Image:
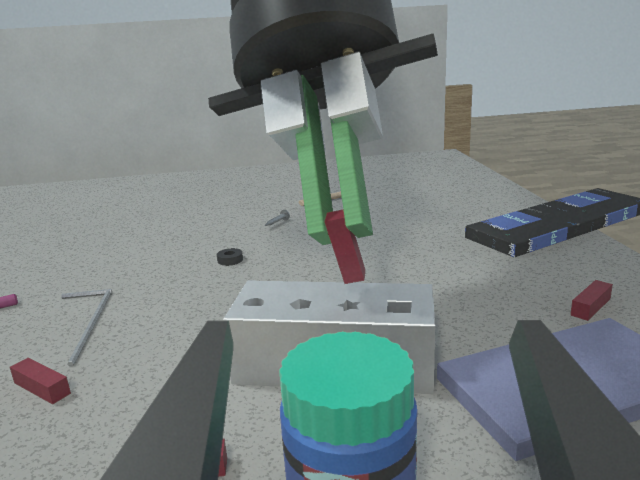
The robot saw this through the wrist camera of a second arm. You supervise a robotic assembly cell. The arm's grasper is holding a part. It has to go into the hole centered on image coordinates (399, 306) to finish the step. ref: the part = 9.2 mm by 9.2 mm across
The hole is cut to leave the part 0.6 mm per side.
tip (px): [355, 277]
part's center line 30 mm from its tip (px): [337, 218]
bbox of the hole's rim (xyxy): [386, 300, 411, 312]
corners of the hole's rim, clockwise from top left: [387, 300], [411, 301], [411, 312], [386, 312]
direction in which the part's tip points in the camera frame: [0.29, 0.86, 0.42]
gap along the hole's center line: 9.8 mm
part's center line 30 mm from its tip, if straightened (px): [353, 214]
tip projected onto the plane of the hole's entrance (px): [355, 296]

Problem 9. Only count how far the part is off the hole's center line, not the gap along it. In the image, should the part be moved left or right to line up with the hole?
Right

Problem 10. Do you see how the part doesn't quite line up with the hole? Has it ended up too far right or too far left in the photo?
It's ended up too far left.

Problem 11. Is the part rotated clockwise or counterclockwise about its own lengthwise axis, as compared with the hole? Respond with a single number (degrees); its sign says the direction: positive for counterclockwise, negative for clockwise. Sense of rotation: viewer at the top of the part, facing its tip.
0

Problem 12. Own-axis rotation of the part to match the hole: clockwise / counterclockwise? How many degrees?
0°

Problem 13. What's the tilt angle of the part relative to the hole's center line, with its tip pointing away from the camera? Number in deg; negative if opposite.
+6

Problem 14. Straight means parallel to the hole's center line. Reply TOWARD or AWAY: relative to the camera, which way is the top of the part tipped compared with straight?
TOWARD

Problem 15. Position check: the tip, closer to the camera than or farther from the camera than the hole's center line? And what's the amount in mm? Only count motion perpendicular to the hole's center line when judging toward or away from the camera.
farther, 10.2 mm

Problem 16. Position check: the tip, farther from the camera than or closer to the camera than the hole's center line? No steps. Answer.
farther

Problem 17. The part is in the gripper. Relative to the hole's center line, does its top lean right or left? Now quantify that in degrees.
left, 13°
